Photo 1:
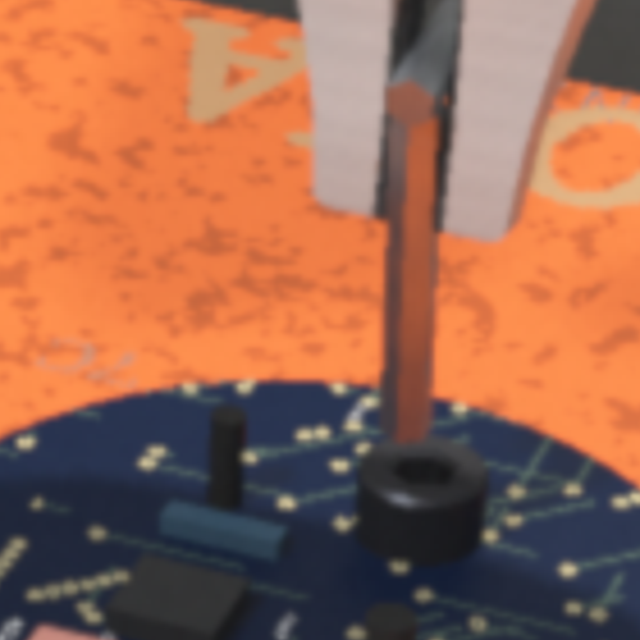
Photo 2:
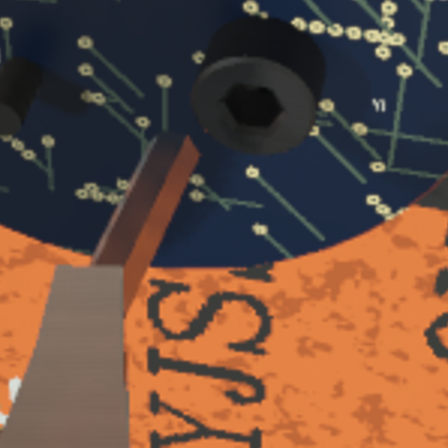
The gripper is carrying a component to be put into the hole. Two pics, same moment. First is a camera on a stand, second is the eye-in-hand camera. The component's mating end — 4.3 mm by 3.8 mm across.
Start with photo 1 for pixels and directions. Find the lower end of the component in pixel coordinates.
(404, 430)
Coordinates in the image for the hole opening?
(423, 466)
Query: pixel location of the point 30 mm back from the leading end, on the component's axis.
(417, 118)
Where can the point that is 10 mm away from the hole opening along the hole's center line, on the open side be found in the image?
(431, 361)
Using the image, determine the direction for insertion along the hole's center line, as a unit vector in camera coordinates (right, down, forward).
[-0.03, 0.85, 0.53]
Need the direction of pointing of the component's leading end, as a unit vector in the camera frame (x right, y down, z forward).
[0.00, 0.80, 0.60]
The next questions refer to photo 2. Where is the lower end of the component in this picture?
(175, 147)
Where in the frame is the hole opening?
(252, 110)
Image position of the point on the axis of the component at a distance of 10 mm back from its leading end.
(135, 231)
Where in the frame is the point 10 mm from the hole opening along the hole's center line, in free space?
(229, 190)
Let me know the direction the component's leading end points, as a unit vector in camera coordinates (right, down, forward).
[0.24, -0.73, 0.65]
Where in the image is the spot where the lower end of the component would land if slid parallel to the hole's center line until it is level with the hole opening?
(192, 98)
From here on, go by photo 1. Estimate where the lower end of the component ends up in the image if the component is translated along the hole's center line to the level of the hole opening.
(400, 497)
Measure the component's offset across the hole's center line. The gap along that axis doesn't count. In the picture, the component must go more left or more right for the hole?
More right
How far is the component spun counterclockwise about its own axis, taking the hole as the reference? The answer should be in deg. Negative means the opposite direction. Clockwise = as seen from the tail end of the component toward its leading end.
0
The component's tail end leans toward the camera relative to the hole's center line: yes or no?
yes
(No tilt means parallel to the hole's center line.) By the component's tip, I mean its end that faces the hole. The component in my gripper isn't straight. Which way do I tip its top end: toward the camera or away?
Away from the camera.
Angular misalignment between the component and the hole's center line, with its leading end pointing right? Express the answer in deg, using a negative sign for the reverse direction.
1
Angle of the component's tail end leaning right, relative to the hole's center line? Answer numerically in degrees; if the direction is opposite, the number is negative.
-1
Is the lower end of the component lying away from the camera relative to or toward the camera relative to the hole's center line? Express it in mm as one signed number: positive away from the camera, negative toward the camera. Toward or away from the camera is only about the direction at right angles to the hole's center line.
-5
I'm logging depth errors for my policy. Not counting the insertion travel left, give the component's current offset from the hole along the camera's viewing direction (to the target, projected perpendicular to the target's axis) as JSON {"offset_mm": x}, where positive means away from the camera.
{"offset_mm": -5}
